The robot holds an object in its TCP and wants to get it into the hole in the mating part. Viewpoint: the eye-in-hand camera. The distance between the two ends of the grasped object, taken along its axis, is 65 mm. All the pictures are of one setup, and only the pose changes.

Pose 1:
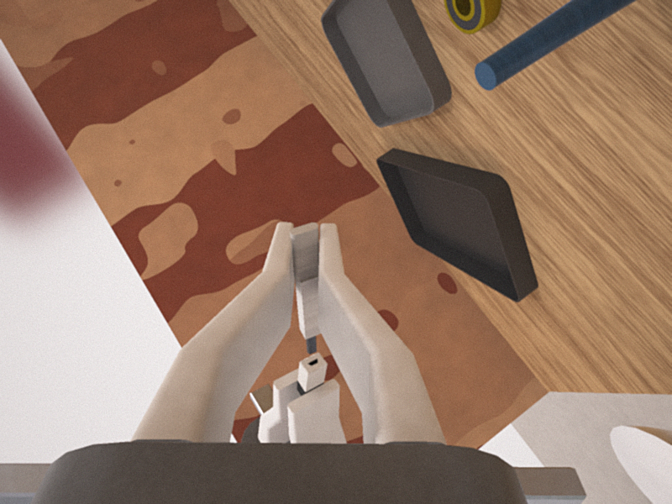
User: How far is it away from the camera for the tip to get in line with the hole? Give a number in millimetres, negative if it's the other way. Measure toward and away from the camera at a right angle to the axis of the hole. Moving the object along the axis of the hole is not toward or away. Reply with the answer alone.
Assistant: -1
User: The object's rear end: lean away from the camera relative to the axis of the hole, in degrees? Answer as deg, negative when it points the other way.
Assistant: 1
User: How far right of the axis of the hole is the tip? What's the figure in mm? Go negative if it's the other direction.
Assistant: -1
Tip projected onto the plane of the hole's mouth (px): (311, 359)

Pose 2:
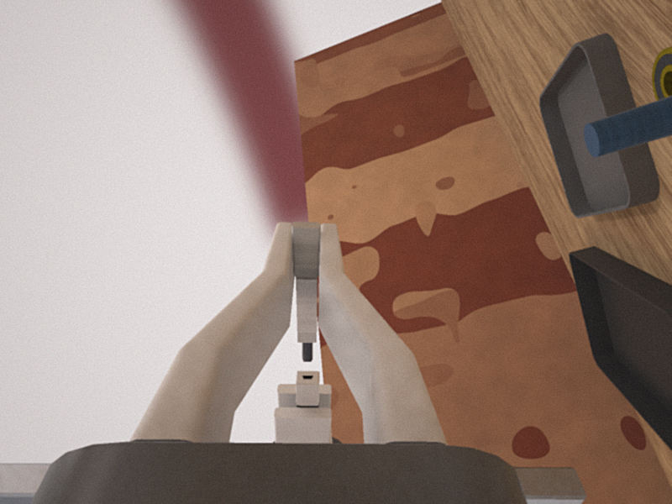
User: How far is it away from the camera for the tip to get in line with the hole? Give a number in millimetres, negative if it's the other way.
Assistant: 0
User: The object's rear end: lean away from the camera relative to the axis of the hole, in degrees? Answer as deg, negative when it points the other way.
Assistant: 0
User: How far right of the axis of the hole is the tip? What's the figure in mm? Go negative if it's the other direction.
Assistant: 0
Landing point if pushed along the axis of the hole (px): (307, 377)

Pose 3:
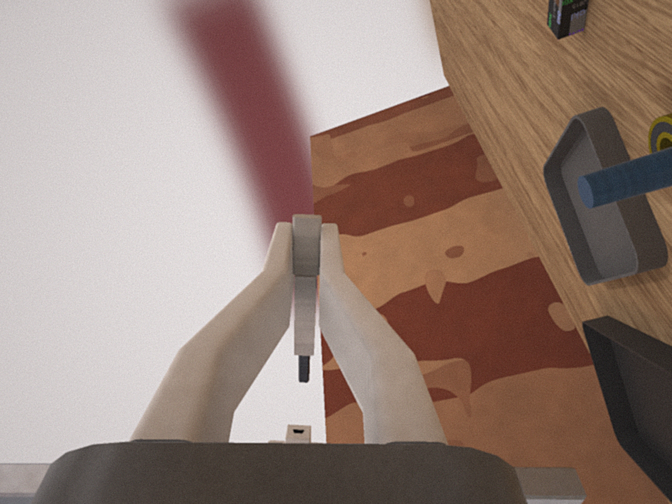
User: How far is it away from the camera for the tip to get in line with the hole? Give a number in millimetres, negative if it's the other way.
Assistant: -4
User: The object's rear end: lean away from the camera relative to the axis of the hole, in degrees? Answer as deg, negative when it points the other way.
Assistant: 4
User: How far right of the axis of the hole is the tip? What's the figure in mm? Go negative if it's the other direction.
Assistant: 2
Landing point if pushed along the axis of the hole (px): (303, 423)

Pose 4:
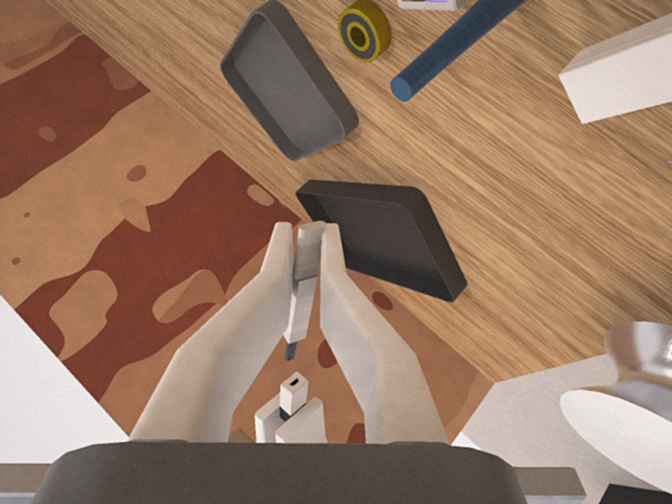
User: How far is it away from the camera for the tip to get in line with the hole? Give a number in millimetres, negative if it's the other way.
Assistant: -3
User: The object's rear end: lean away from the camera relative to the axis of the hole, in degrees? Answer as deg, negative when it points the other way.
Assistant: 0
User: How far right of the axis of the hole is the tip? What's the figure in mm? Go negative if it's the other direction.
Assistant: -2
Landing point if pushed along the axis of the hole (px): (288, 376)

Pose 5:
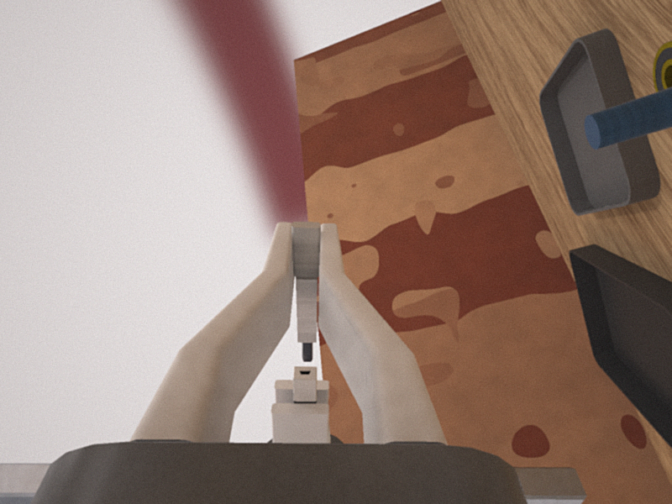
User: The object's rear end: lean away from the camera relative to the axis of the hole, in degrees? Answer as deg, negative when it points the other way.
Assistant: 0
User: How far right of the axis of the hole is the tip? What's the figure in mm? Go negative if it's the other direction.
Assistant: 1
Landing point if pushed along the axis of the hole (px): (307, 372)

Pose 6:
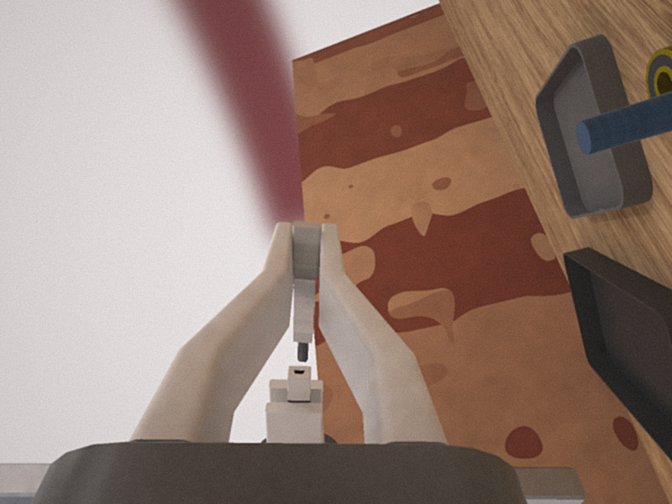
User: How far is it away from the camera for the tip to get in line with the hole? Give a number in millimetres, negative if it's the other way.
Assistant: 2
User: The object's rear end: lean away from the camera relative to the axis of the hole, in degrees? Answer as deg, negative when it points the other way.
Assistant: 0
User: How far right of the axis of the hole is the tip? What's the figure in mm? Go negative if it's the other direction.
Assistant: 1
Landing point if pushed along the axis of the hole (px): (302, 375)

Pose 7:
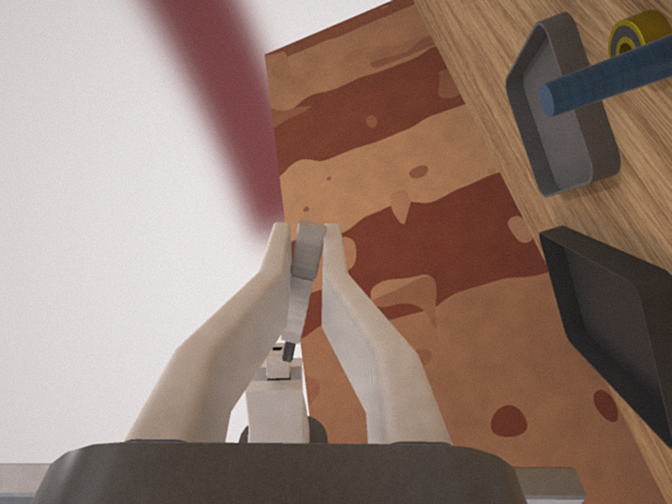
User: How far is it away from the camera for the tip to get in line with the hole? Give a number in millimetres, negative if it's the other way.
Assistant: 8
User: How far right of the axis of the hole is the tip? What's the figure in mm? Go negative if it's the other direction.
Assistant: 4
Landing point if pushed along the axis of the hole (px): (287, 363)

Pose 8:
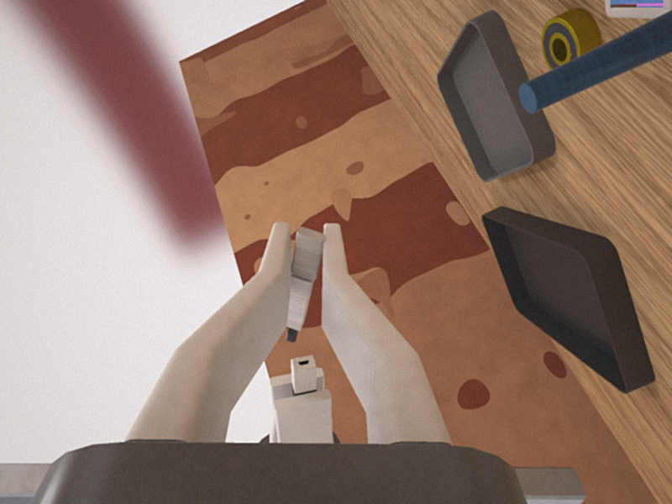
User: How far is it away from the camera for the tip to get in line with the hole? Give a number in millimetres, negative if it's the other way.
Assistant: -7
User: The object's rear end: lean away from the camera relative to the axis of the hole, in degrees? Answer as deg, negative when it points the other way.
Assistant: -12
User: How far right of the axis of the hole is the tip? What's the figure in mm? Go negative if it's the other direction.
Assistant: -5
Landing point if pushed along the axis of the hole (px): (291, 350)
